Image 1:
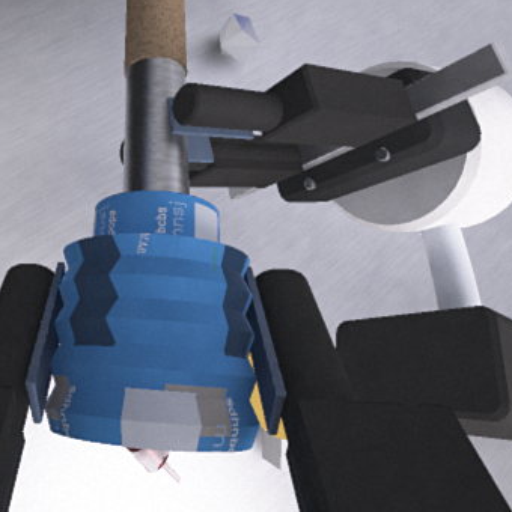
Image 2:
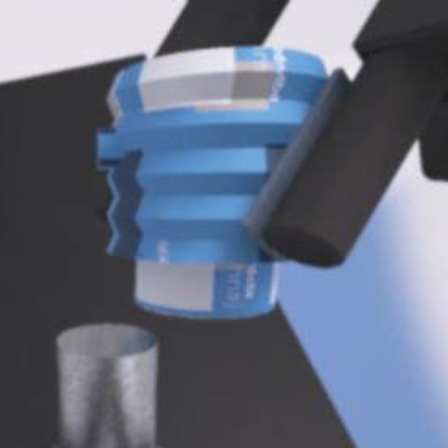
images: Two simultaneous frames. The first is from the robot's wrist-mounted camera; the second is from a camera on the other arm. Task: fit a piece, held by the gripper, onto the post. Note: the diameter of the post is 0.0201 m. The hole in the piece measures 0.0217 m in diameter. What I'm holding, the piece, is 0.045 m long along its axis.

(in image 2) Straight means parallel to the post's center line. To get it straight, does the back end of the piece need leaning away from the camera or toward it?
Toward the camera
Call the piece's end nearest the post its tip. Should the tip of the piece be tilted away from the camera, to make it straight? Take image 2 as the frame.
Yes
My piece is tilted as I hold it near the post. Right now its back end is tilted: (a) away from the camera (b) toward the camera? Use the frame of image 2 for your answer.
a
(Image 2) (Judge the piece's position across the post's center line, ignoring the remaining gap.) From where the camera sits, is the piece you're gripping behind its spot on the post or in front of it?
Behind
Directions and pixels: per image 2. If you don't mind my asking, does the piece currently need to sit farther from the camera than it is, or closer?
closer
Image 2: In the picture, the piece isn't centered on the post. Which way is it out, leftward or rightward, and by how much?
Rightward, 19.6 mm
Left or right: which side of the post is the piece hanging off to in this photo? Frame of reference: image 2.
right
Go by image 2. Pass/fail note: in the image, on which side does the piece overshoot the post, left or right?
Right
